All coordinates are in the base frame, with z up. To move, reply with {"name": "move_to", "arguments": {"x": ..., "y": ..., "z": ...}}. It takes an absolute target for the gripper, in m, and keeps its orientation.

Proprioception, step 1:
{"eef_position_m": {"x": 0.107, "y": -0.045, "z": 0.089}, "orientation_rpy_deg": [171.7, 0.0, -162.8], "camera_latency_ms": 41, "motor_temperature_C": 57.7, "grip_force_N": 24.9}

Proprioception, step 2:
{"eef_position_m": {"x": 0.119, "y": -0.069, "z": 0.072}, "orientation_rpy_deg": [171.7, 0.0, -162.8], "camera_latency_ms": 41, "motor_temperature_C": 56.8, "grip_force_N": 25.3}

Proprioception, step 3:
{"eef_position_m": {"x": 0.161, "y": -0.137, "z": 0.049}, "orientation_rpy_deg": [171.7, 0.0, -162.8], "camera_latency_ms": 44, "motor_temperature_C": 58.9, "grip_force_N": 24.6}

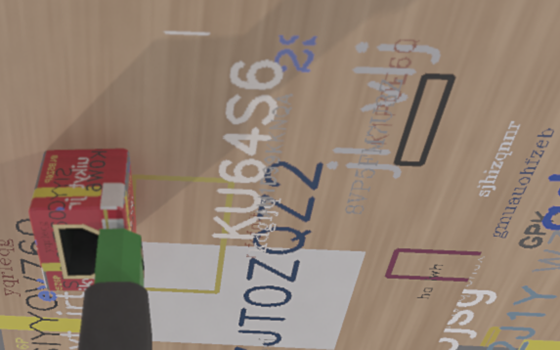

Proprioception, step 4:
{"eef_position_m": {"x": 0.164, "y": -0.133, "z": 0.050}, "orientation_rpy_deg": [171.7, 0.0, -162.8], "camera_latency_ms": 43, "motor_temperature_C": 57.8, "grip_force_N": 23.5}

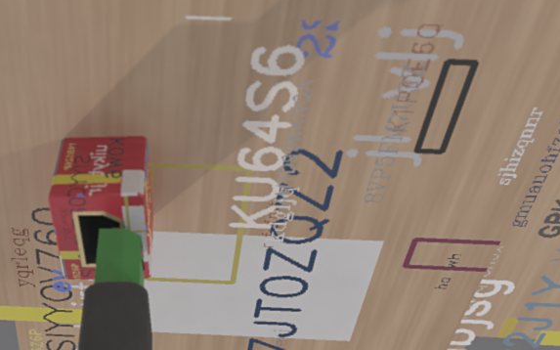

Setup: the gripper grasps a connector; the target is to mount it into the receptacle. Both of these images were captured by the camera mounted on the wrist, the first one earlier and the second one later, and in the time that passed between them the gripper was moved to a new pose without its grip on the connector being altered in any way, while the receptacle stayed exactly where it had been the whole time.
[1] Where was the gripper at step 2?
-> {"x": 0.119, "y": -0.069, "z": 0.072}

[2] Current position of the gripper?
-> {"x": 0.164, "y": -0.133, "z": 0.050}

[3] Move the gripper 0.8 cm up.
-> {"name": "move_to", "arguments": {"x": 0.164, "y": -0.133, "z": 0.058}}

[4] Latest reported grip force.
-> 23.5 N
